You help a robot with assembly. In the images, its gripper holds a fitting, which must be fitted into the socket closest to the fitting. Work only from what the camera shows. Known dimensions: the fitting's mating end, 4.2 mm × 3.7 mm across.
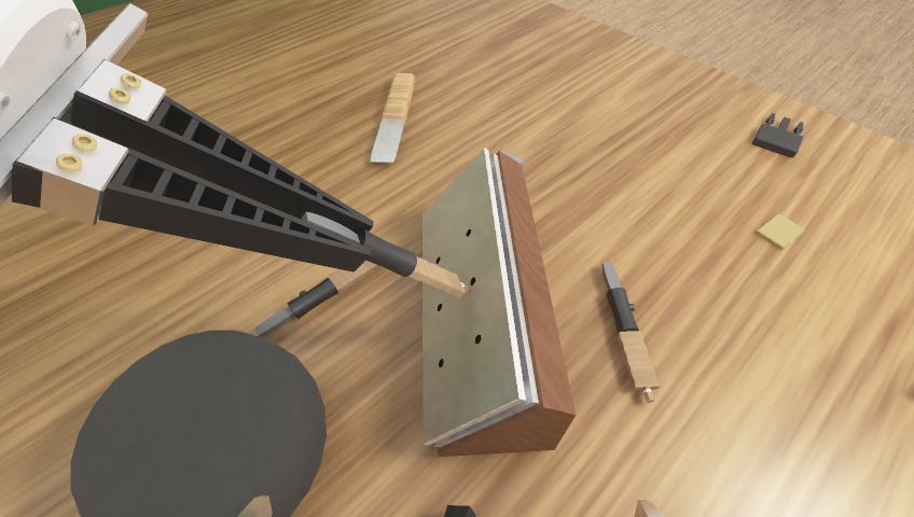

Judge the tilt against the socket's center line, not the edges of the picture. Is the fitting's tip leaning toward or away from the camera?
It's leaning away from the camera.
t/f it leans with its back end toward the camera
true
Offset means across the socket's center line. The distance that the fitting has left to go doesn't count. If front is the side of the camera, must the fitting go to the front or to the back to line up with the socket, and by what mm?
To the front, 1.7 mm.
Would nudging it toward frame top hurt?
No
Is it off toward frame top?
No
